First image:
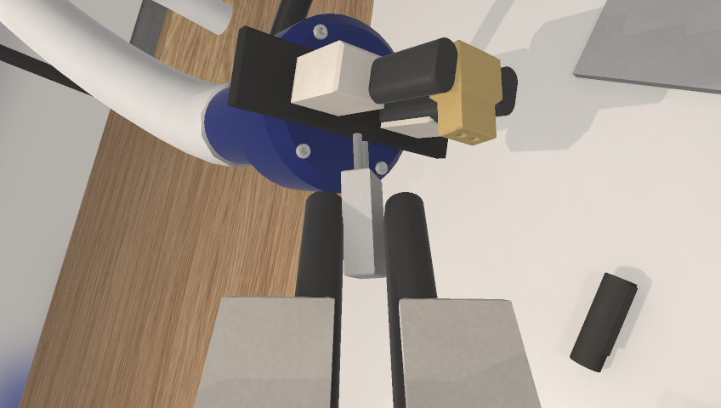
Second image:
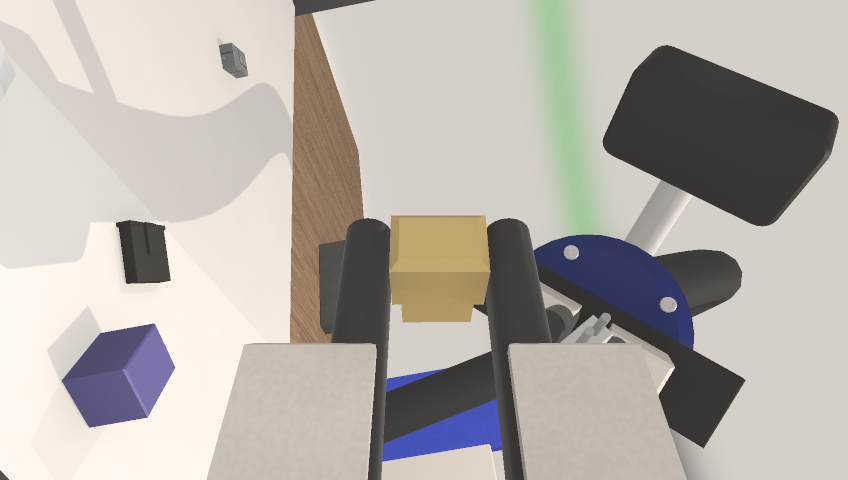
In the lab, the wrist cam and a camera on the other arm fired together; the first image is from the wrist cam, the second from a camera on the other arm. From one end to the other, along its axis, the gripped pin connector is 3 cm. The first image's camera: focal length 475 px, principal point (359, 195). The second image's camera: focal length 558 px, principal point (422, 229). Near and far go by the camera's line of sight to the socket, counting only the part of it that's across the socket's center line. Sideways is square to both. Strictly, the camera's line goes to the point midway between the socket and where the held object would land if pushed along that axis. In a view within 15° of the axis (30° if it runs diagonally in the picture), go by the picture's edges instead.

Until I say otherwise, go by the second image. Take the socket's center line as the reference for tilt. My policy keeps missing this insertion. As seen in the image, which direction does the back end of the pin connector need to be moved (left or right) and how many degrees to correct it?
Right, 2 degrees

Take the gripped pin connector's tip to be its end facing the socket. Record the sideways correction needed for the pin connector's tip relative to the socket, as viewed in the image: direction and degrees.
Left, 2°

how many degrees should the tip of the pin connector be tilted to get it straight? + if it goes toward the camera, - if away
-2°

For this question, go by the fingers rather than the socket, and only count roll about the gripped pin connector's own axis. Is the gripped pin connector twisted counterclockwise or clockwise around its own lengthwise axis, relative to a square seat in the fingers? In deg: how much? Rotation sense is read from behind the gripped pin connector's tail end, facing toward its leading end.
counterclockwise, 17 deg

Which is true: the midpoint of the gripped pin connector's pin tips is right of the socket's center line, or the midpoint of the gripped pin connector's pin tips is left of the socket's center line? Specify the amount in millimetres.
right, 32 mm

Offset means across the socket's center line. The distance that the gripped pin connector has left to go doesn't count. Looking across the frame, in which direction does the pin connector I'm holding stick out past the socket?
To the right.

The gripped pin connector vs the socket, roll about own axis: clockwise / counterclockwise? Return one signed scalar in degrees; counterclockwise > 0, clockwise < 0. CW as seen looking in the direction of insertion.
-38

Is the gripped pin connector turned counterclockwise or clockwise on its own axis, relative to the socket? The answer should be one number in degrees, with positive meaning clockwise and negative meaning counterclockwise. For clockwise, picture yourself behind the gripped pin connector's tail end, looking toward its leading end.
38
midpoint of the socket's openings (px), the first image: (467, 137)
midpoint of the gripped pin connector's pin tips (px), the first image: (360, 138)
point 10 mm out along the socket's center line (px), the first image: (469, 174)
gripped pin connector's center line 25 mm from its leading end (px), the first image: (365, 253)
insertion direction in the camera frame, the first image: [0.01, -0.98, 0.22]
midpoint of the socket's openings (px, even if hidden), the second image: (436, 304)
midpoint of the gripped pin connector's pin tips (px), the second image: (598, 323)
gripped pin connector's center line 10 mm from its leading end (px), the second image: (584, 340)
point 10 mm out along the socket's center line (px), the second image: (435, 325)
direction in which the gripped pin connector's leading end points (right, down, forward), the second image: [0.03, -0.52, -0.85]
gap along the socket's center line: 7 mm
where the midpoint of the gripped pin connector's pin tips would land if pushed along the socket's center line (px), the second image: (607, 308)
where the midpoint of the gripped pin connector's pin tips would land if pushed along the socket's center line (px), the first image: (360, 107)

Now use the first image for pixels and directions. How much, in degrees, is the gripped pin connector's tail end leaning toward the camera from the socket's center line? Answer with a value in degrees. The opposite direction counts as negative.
1

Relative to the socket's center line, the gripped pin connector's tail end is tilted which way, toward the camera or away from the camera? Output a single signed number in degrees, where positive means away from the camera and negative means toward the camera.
-1

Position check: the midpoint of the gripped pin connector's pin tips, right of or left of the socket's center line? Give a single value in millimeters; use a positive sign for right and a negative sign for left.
-25

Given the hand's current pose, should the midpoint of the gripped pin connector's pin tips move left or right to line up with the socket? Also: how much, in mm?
right, 25 mm
